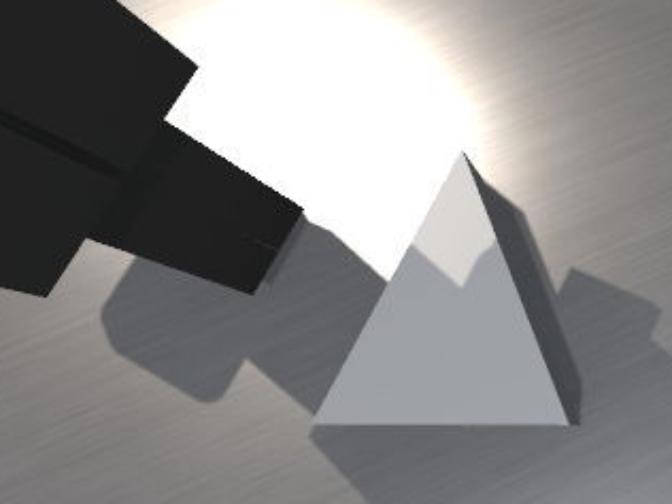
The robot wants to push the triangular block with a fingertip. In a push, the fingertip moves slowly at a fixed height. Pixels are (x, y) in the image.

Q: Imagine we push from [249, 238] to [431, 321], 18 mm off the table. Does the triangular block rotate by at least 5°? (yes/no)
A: no

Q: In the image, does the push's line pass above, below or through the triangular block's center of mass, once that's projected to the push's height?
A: Through it

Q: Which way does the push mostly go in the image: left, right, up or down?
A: right
